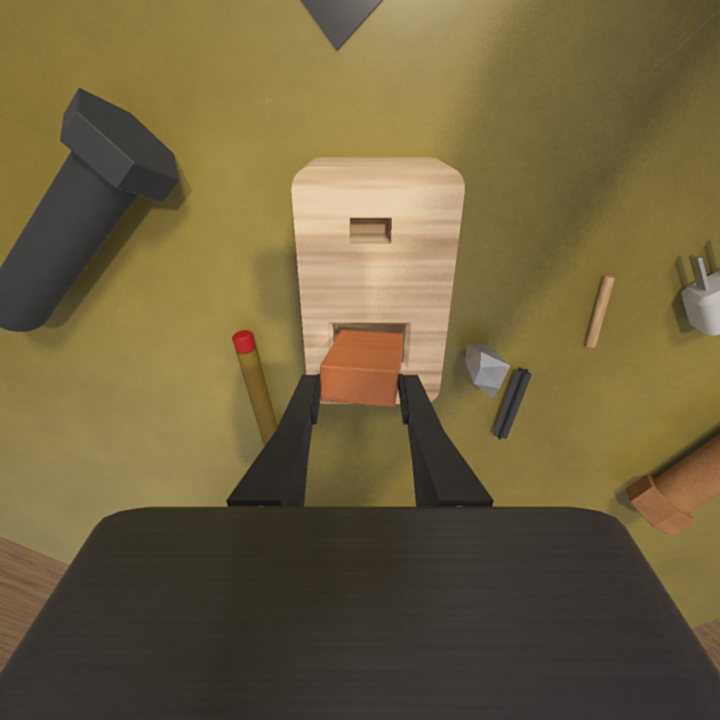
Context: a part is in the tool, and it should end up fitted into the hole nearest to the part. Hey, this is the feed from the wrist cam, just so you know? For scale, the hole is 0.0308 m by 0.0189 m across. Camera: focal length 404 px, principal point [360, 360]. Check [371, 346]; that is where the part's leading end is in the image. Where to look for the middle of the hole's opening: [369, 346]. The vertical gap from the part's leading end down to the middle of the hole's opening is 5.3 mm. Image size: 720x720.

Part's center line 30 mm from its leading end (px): [360, 377]
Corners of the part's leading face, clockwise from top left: [342, 330], [402, 334], [400, 362], [342, 358]
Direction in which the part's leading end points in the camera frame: [0.16, -0.39, 0.91]
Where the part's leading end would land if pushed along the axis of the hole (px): [371, 340]
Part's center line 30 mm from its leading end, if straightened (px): [374, 388]
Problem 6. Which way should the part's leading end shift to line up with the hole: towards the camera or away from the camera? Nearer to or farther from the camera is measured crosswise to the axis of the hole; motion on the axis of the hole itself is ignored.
Away
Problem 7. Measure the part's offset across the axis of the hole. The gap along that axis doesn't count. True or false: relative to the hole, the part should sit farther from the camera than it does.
True
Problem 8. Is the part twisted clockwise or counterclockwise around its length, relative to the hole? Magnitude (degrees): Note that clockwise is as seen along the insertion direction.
0°
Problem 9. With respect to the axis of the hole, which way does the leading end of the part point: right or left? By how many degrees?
Right, 8°
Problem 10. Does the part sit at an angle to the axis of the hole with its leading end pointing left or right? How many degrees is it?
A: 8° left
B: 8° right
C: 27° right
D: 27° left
B
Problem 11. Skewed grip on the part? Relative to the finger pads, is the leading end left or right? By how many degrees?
Right, 9°
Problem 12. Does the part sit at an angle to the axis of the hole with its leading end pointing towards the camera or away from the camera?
Away
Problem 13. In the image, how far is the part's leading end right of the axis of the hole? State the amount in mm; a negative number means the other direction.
1
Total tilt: 12°
